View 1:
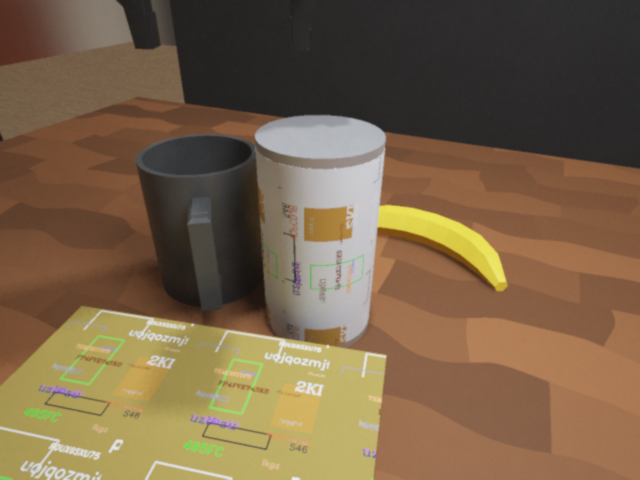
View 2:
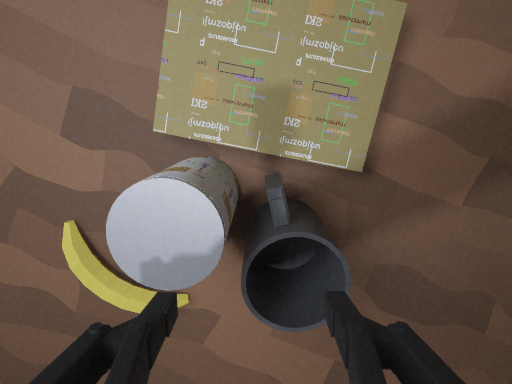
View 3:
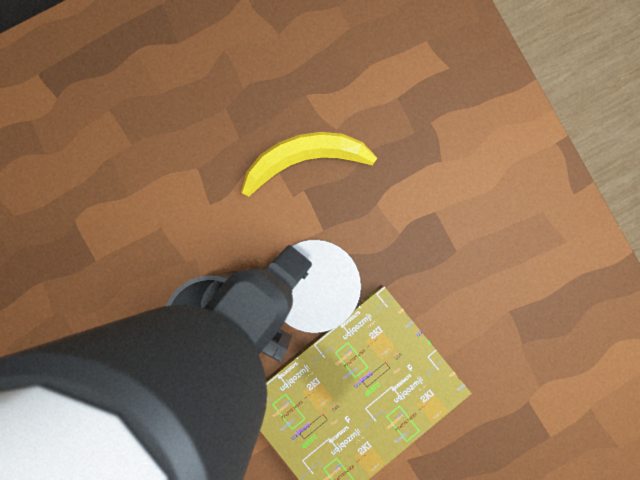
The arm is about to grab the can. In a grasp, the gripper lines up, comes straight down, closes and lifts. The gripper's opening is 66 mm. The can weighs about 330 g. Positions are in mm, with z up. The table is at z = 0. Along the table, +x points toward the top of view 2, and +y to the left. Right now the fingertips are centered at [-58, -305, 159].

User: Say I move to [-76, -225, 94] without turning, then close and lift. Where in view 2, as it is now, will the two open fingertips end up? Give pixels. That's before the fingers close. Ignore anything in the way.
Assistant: [84, 271] and [182, 271]

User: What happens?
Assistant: A finger hits the can on the way in.

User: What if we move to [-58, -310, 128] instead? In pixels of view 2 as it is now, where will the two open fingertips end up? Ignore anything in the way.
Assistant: [200, 271] and [320, 271]

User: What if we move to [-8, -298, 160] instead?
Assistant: [153, 195] and [313, 193]

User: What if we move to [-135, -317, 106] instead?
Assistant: [222, 361] and [320, 361]

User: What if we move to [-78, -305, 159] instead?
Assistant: [179, 342] and [322, 342]
